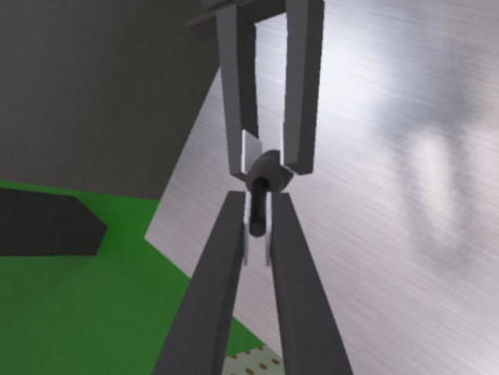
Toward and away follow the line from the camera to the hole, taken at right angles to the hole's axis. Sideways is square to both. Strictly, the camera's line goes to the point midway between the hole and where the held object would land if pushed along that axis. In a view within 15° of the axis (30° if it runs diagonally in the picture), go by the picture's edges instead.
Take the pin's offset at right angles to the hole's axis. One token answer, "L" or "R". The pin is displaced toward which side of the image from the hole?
L
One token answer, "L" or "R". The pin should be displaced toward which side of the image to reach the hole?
R
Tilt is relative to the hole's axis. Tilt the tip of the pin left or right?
Right
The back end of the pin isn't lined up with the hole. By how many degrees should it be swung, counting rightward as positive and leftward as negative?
-17°
